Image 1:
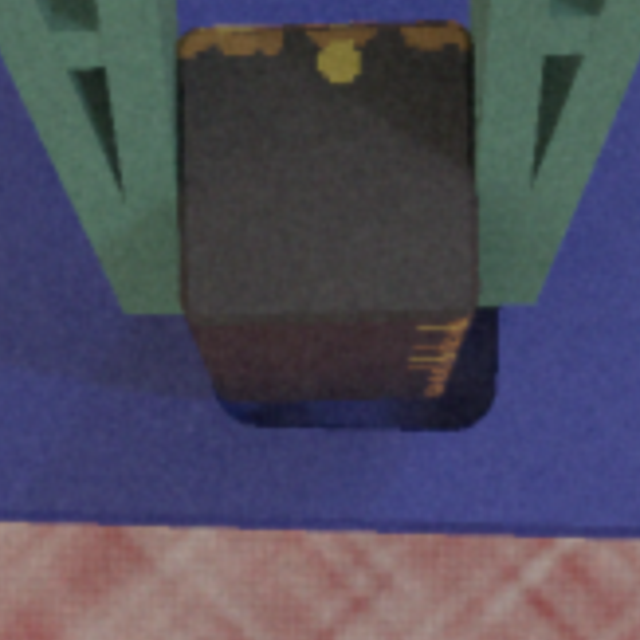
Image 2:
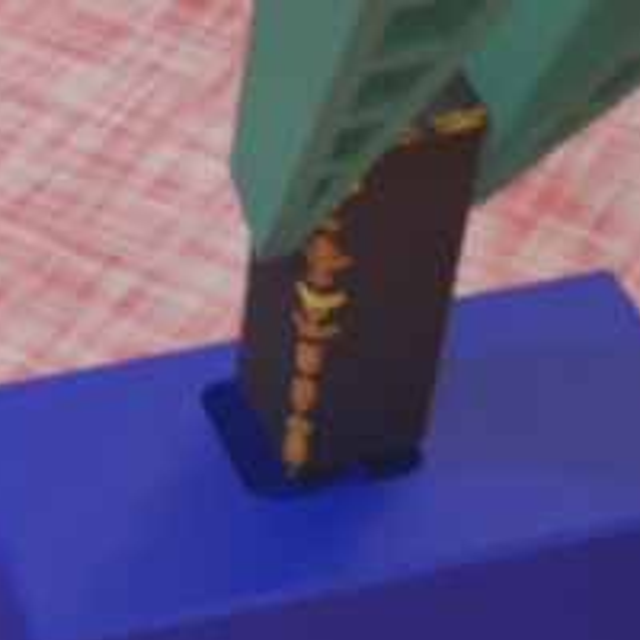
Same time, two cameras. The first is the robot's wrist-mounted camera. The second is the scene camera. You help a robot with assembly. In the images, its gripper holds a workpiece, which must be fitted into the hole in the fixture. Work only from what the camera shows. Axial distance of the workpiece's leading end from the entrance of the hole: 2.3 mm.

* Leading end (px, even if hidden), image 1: (328, 285)
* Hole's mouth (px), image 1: (356, 286)
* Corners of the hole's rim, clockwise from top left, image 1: (217, 139), (504, 144), (495, 433), (210, 426)
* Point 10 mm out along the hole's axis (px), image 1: (352, 281)
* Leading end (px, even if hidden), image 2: (329, 408)
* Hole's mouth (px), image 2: (310, 427)
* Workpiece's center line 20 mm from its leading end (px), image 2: (349, 272)
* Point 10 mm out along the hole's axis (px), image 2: (319, 355)
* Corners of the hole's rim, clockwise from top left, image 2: (192, 386), (364, 352), (433, 470), (253, 506)
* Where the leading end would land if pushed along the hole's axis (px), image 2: (327, 424)
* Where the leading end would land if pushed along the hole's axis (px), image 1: (329, 286)
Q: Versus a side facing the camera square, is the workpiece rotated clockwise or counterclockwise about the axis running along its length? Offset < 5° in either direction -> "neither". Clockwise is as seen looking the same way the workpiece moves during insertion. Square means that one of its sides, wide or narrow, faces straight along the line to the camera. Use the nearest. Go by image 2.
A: Counterclockwise
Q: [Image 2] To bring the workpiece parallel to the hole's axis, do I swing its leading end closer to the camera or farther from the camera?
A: Closer
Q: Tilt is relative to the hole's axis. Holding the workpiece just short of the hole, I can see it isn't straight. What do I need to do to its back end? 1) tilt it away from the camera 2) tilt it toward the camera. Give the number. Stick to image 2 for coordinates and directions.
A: 1
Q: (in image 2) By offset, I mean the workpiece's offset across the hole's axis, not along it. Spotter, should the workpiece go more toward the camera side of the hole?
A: Yes
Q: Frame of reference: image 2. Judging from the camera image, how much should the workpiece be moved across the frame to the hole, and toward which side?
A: 2 mm toward the left
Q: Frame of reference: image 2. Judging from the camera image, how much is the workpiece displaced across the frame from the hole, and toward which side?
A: 2 mm toward the right
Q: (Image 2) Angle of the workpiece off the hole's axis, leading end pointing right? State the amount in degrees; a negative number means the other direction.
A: -1
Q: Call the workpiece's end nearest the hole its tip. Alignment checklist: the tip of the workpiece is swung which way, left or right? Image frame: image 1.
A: left
